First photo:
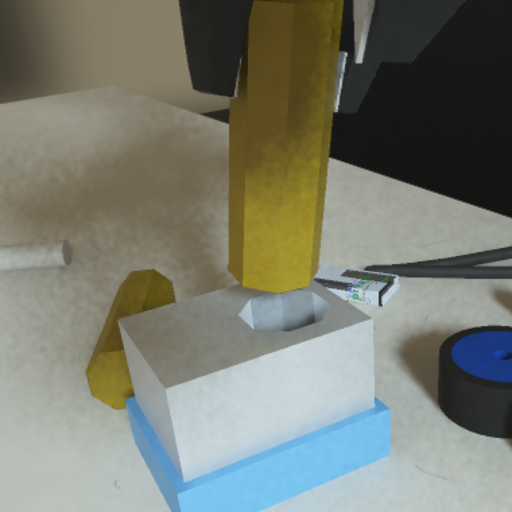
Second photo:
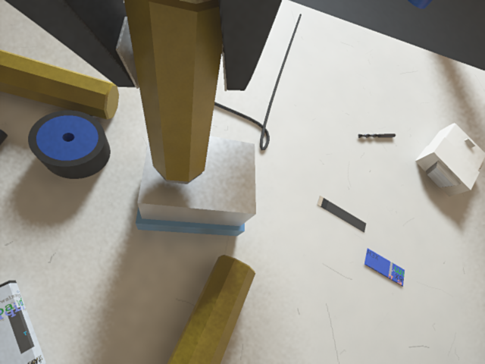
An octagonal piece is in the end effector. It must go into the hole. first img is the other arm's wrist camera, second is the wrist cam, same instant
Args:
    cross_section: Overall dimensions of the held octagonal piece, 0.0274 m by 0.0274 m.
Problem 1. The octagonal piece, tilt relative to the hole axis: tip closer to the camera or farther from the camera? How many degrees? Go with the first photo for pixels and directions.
Farther, 5°
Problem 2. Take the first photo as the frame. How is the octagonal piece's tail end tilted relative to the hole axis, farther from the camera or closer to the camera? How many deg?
Closer, 5°
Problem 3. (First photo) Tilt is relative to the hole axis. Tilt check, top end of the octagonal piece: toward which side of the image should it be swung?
Left
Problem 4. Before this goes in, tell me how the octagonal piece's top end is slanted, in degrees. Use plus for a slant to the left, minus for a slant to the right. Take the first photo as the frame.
-8°
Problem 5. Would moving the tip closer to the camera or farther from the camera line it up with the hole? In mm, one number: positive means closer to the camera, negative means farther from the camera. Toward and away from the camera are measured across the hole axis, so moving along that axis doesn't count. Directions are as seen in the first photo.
4.8
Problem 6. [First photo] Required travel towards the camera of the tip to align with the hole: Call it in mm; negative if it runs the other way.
4.8
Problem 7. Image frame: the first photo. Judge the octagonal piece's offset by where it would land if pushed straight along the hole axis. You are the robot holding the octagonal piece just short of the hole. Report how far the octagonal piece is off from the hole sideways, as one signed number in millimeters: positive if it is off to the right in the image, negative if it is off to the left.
-2.5 mm
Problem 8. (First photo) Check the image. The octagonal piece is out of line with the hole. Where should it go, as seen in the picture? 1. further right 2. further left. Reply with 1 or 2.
1
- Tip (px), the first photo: (273, 273)
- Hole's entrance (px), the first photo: (284, 309)
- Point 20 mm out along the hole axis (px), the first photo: (279, 253)
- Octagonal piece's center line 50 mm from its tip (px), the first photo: (281, 120)
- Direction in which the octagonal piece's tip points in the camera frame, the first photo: [-0.04, 0.84, 0.54]
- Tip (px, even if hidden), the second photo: (180, 161)
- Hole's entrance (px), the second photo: (179, 161)
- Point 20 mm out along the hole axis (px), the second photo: (181, 144)
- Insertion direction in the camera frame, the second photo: [-0.29, 0.36, 0.88]
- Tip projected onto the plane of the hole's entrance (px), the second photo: (179, 169)
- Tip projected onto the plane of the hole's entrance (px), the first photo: (276, 303)
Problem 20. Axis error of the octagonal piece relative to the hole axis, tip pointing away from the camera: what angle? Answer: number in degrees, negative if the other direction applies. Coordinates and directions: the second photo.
-8
